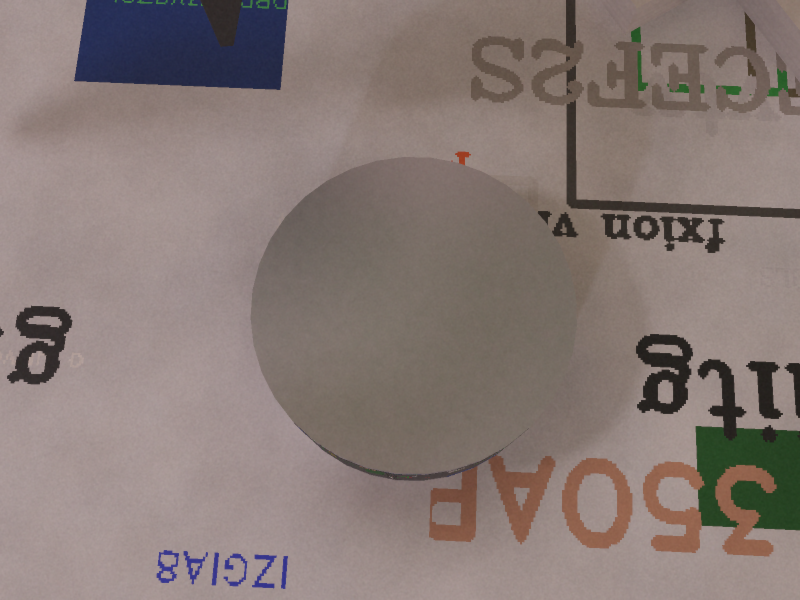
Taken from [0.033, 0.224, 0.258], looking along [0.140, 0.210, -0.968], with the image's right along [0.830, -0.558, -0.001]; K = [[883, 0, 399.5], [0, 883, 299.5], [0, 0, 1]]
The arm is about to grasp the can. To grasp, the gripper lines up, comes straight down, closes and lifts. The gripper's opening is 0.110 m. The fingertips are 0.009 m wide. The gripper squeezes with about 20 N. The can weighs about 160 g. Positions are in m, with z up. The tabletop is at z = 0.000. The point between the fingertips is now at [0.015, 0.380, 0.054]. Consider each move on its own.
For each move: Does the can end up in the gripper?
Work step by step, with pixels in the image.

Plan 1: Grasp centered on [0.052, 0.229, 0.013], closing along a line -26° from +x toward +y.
Open fingertips: [248, 501] and [647, 448]
Their height above the table: 0.013 m
Way in: clear.
The fingers overlap it by 0.022 m from their tips.
They meet a corner or a slope.
That's too steep for friction to hold.
Answer: No.

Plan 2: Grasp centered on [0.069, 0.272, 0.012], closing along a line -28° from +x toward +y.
Open fingertips: [219, 331] and [601, 294]
Their height above the table: 0.012 m
Way in: clear.
The fingers overlap it by 0.023 m from their tips.
Width at the pads: 0.084 m
Once gripped, the pads press on it head-on.
Weight: about 160 g
Center of mass: [412, 323], 0.005 m horizontally from the middle of where it's gripped
The pads can hold that.
Answer: Yes.

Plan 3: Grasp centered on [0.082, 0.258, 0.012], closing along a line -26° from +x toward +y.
Open fingertips: [285, 354] and [667, 305]
Their height above the table: 0.012 m
Way in: a finger hits the can at [275, 351].
Answer: No.

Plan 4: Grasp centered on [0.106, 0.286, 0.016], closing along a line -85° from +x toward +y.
Open fingertips: [373, 71] and [620, 346]
Their height above the table: 0.016 m
Way in: clear.
The fingers overlap it by 0.019 m from their tips.
They only catch its edge, so the first finger pushes it aside.
Answer: No.

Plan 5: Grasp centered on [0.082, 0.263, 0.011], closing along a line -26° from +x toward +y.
Open fingertips: [275, 338] and [653, 290]
Their height above the table: 0.011 m
Way in: a finger hits the can at [264, 332].
Answer: No.

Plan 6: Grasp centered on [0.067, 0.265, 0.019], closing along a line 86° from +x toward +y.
Open fingertips: [324, 173] and [524, 511]
Their height above the table: 0.019 m
Way in: clear.
The fingers overlap it by 0.016 m from their tips.
Width at the pads: 0.084 m
Once gripped, the pads press on it head-on.
Weight: about 160 g
Center of mass: [412, 323], 0.002 m horizontally from the middle of where it's gripped
The pads can hold that.
Answer: Yes.
